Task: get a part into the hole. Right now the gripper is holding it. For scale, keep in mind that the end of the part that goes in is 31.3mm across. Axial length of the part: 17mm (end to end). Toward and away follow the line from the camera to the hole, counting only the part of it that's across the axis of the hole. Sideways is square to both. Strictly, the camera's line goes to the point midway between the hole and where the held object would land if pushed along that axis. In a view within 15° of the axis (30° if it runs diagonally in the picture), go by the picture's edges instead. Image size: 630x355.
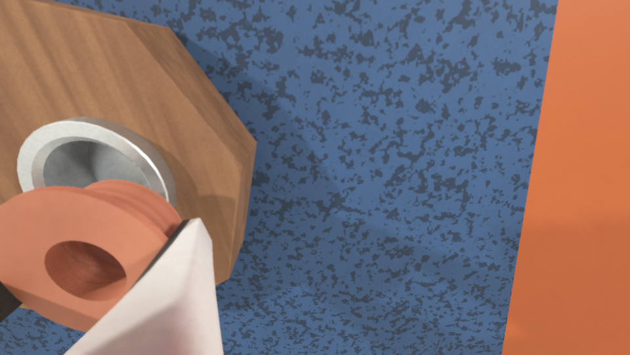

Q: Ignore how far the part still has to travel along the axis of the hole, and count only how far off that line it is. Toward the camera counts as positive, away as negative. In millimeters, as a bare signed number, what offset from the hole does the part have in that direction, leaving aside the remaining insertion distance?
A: 7.2
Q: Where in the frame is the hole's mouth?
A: (94, 193)
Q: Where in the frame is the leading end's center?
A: (129, 229)
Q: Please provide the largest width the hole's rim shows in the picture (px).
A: 119 px
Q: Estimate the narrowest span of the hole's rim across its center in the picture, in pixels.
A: 83 px
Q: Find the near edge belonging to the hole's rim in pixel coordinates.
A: (128, 164)
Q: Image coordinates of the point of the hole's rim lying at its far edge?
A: (63, 219)
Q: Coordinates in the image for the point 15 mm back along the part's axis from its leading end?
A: (92, 267)
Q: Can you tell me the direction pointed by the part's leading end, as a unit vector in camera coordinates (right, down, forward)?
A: [0.00, -0.42, 0.91]
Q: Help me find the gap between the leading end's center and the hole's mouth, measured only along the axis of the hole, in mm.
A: 8.8 mm
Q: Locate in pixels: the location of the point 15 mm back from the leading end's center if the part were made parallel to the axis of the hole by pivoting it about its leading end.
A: (92, 267)
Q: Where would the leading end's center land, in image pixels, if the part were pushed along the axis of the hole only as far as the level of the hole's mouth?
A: (146, 213)
